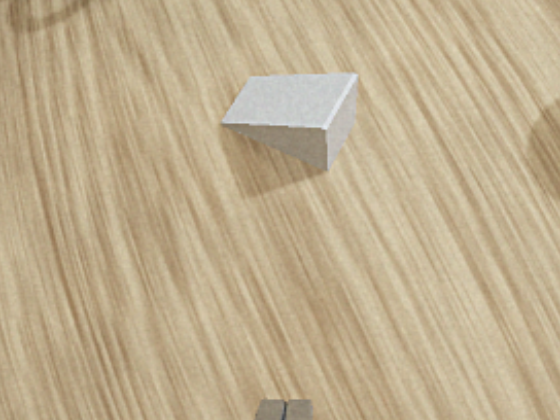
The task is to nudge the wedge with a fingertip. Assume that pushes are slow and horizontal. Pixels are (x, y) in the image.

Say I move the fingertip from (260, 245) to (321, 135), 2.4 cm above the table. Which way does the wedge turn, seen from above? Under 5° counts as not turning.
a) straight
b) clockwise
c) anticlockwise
c

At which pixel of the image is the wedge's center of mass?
(301, 115)

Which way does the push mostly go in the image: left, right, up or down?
up
